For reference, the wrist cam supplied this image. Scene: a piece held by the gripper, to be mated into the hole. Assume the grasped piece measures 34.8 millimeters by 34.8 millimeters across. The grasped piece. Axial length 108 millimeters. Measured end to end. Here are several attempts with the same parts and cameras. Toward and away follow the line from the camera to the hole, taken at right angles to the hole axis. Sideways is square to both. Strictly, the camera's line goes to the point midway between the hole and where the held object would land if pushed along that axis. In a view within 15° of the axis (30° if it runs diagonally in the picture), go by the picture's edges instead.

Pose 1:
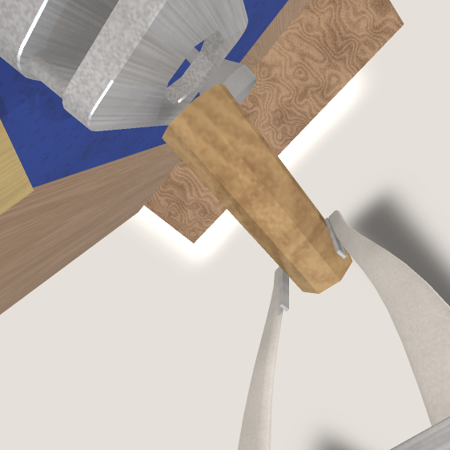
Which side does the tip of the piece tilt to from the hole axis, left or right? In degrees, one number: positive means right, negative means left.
7.1
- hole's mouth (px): (194, 72)
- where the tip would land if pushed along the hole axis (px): (177, 95)
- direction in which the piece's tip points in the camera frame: [-0.60, -0.70, -0.38]
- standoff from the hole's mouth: 8.8 mm

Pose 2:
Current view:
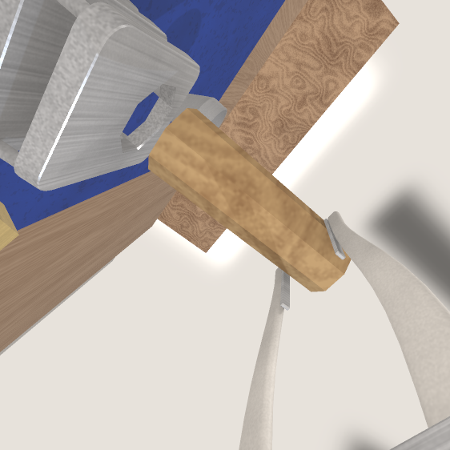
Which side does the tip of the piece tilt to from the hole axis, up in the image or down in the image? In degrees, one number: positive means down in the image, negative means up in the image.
0.0
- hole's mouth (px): (149, 120)
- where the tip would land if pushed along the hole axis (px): (149, 120)
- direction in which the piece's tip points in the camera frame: [-0.75, -0.59, -0.29]
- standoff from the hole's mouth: 12.5 mm

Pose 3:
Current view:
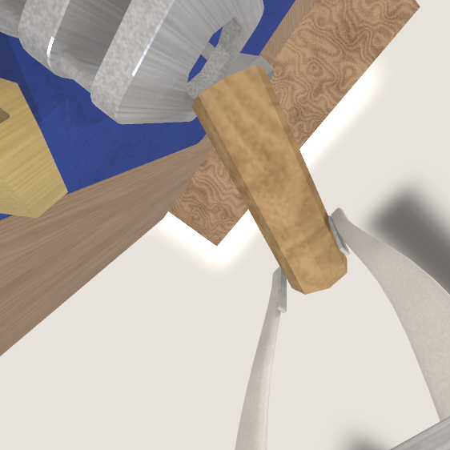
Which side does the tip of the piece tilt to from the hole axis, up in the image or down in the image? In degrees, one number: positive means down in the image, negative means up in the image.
-23.4
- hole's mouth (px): (213, 63)
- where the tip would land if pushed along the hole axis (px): (211, 72)
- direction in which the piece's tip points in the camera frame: [-0.43, -0.82, -0.37]
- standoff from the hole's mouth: 8.8 mm
